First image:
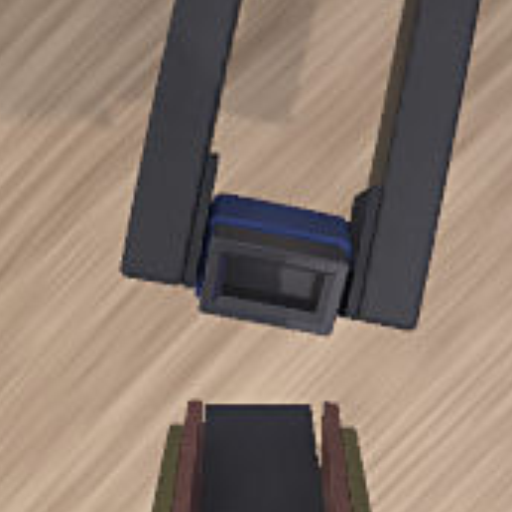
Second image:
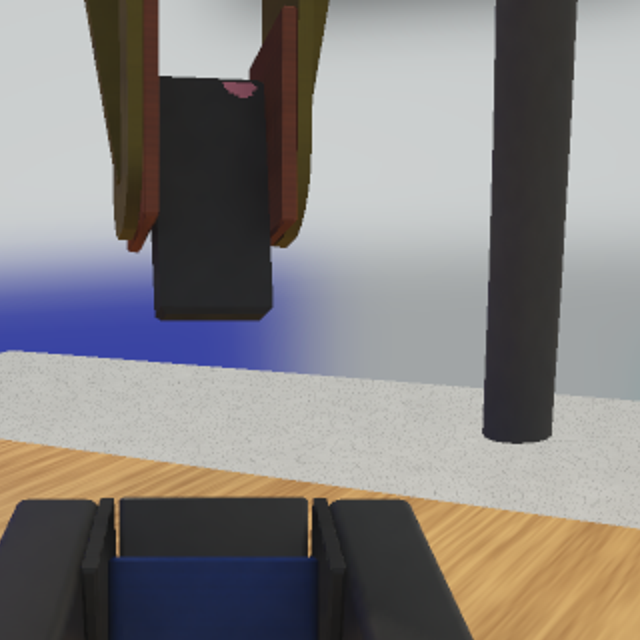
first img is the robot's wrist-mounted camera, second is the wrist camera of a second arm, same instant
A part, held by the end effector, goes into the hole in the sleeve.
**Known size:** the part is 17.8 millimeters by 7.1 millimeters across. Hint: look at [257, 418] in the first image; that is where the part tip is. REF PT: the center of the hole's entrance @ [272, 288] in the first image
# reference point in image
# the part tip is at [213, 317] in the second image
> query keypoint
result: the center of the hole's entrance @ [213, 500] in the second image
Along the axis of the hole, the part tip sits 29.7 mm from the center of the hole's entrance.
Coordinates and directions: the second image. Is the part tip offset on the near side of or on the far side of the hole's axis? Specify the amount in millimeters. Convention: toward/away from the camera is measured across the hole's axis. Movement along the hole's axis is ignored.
far side, 11.6 mm

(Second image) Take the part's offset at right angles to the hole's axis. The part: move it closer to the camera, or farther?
Closer

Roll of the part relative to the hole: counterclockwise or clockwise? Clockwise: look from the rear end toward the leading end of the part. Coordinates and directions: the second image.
counterclockwise

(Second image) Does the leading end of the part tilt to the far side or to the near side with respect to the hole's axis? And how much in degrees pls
0°

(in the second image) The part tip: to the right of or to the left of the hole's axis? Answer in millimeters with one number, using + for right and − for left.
0.0

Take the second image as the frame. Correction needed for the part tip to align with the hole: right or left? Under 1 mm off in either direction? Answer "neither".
neither

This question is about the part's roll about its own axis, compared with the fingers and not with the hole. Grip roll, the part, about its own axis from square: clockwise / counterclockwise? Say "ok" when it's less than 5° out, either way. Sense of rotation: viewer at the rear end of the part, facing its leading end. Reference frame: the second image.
ok

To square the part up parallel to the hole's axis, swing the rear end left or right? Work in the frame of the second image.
right

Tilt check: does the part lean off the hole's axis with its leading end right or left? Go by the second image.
right

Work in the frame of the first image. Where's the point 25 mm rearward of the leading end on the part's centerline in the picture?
[261, 507]

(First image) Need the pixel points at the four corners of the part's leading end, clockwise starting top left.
[211, 406], [304, 405], [303, 431], [211, 432]

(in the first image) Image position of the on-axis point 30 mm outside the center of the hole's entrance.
[271, 361]

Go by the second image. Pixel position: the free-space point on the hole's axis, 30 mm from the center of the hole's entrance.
[213, 297]

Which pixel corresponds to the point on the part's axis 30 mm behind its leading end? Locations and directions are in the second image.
[205, 127]

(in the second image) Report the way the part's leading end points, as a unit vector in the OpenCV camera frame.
[0.04, 1.00, 0.02]

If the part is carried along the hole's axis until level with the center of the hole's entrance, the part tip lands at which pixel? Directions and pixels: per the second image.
[213, 504]

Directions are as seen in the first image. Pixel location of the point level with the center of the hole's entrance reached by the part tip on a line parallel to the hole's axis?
[260, 341]
